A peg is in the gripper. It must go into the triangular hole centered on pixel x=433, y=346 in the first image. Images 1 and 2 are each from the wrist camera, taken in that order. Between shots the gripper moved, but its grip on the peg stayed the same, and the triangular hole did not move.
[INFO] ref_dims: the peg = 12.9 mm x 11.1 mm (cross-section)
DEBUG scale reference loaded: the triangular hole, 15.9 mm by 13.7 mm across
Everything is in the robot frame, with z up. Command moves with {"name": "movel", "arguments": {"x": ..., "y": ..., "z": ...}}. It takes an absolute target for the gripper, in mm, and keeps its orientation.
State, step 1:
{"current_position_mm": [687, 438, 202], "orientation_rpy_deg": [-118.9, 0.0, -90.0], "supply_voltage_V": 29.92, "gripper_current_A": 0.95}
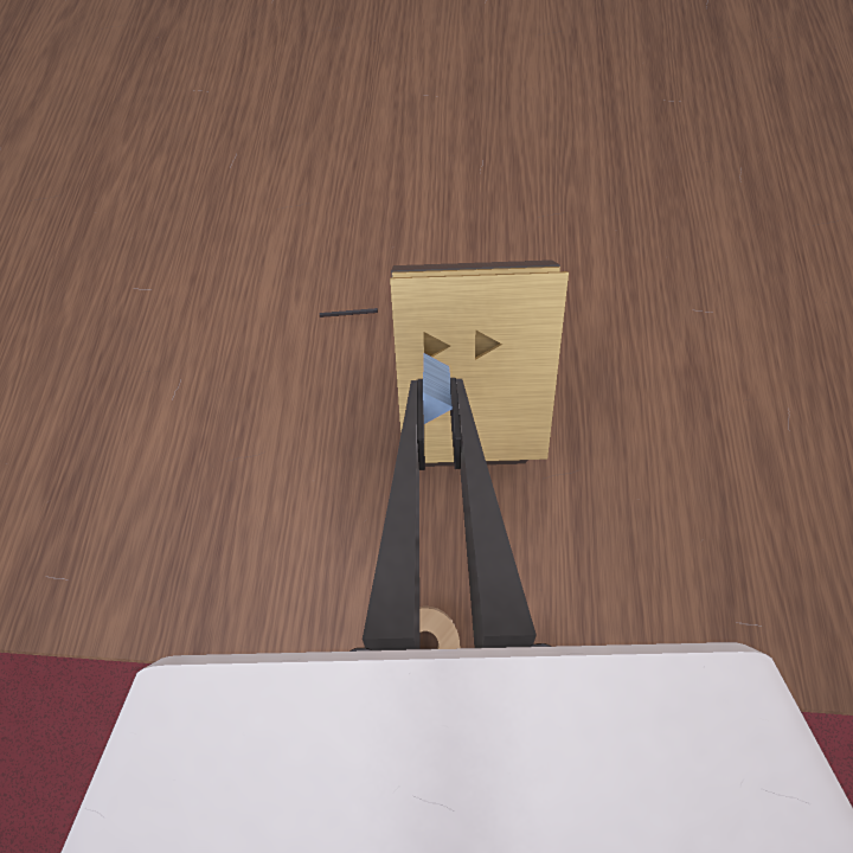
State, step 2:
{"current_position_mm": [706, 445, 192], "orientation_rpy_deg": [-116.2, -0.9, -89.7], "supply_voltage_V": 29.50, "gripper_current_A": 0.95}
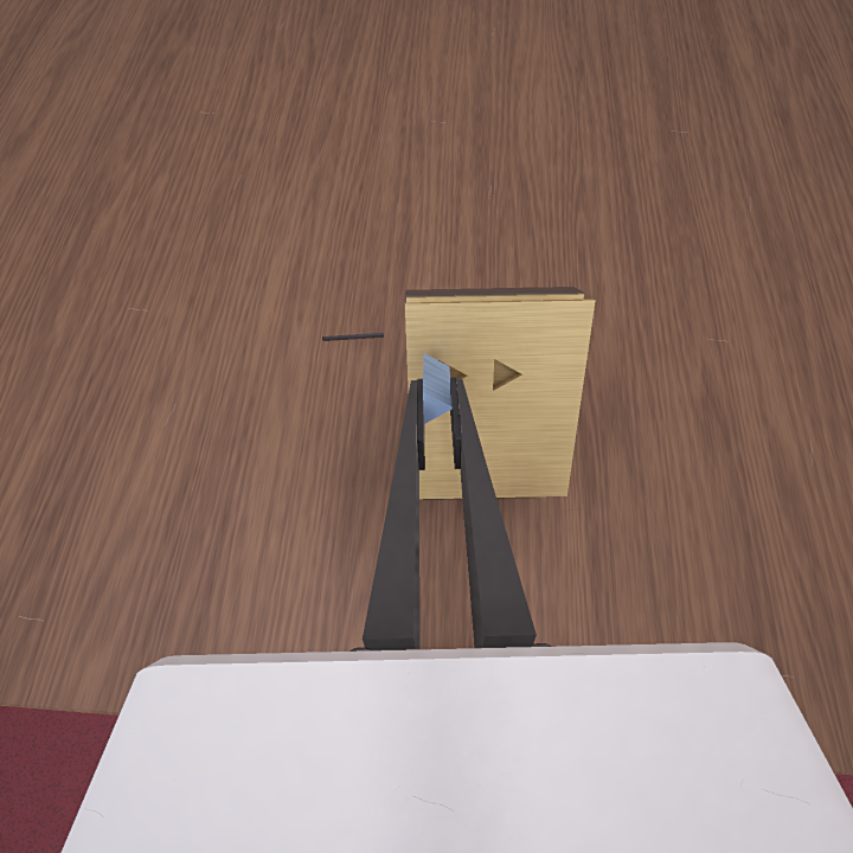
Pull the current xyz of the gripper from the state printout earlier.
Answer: [706, 445, 192]
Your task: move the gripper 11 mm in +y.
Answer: {"name": "movel", "arguments": {"x": 706, "y": 456, "z": 192}}
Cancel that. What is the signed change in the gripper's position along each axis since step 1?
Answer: [19, 7, -10]
